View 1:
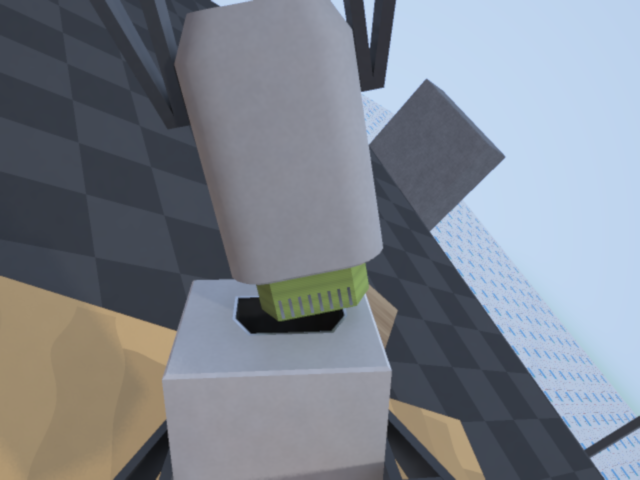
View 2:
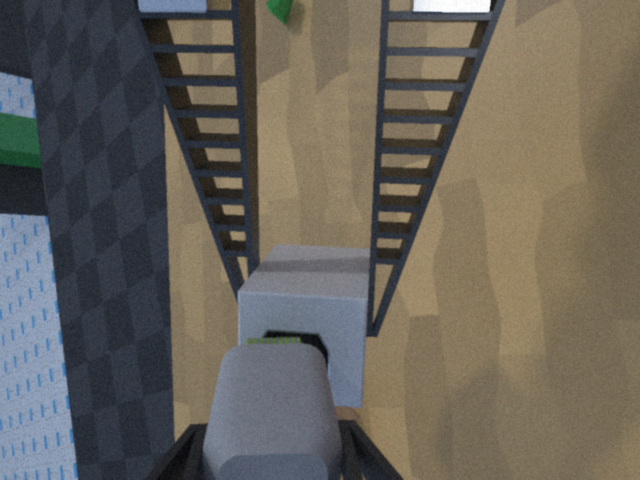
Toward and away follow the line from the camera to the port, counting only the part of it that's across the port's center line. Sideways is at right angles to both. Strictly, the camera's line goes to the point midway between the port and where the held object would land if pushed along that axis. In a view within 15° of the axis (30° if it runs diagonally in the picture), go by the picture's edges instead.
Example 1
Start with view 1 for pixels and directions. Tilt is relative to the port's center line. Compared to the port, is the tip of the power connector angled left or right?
Right.
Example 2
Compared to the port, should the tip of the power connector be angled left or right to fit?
Left.
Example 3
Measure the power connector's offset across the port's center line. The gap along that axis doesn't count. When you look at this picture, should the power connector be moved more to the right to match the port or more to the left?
left
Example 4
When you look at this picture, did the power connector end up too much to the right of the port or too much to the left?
right
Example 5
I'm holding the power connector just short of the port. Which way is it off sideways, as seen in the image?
Right.
